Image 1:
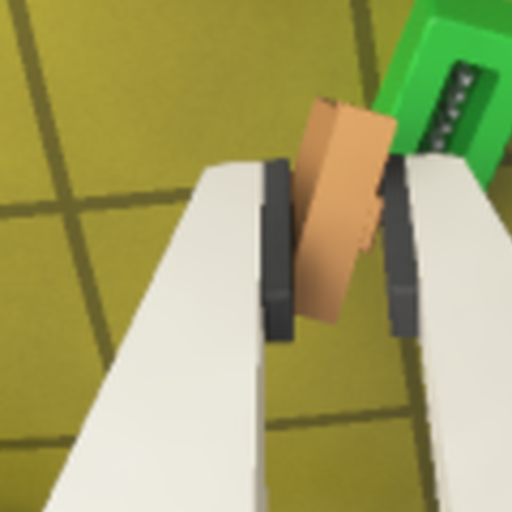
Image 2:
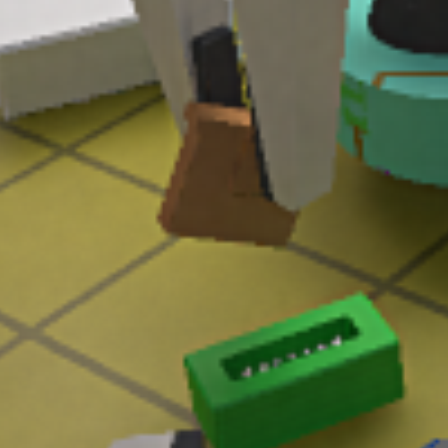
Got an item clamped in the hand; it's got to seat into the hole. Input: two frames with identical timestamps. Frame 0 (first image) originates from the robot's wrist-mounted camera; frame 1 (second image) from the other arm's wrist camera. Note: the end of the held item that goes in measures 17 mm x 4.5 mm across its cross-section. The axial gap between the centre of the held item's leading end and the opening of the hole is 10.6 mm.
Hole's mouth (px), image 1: (447, 137)
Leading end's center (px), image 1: (312, 187)
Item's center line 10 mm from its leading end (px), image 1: (327, 203)
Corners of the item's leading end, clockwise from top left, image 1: (315, 95), (360, 108), (309, 277), (264, 265)
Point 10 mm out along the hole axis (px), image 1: (455, 193)
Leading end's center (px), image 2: (222, 234)
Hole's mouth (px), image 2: (291, 347)
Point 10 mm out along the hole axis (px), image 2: (281, 283)
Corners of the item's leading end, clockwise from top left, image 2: (155, 219), (275, 233), (287, 250), (165, 236)
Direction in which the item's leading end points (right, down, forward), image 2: [-0.35, 0.90, 0.25]
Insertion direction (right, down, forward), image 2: [0.05, 0.87, 0.49]
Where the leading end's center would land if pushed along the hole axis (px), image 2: (233, 301)
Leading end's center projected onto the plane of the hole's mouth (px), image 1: (312, 127)
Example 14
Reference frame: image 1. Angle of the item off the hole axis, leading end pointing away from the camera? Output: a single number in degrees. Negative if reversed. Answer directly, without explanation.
25.2
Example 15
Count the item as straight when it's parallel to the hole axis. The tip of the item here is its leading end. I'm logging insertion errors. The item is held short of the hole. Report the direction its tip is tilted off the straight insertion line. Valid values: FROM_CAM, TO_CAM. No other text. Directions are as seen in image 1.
FROM_CAM
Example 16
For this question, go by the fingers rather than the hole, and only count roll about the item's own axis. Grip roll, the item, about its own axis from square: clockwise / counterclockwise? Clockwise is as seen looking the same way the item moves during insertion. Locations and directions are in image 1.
Clockwise
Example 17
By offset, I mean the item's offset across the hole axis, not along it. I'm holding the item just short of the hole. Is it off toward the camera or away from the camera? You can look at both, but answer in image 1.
It's off toward the camera.
